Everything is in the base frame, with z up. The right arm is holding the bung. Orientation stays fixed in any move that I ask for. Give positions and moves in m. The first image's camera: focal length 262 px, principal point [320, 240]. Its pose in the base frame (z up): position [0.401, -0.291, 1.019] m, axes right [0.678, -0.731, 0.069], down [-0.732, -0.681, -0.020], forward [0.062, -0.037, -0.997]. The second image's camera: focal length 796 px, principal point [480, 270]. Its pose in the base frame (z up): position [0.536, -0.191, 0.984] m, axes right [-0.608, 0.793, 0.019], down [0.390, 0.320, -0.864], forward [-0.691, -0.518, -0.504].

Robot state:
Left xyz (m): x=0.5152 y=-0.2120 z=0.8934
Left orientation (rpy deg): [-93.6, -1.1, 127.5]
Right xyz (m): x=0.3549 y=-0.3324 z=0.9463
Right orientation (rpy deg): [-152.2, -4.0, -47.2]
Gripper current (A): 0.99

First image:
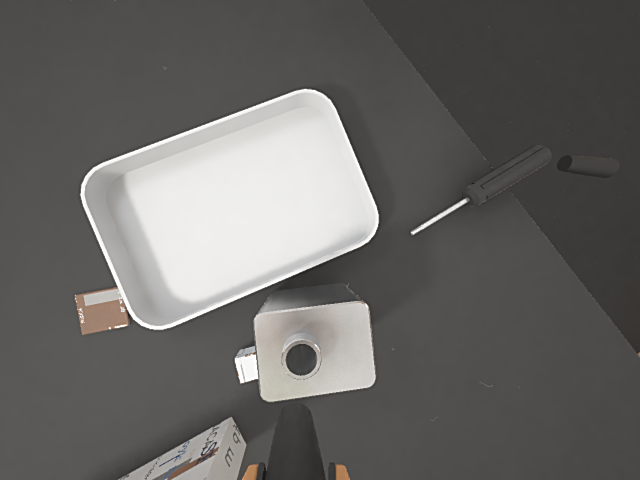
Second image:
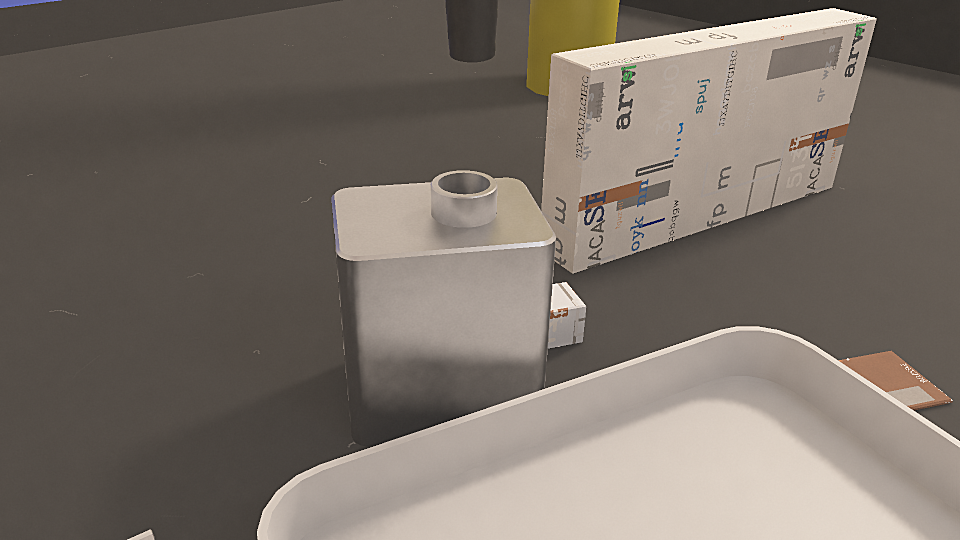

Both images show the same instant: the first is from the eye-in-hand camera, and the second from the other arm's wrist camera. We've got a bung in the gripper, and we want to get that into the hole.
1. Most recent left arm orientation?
[-93.6, -1.1, 127.5]
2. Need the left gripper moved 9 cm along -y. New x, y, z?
x=0.5152 y=-0.3020 z=0.8934
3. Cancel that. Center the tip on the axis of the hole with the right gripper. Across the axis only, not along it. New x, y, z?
x=0.3609 y=-0.3302 z=0.9463
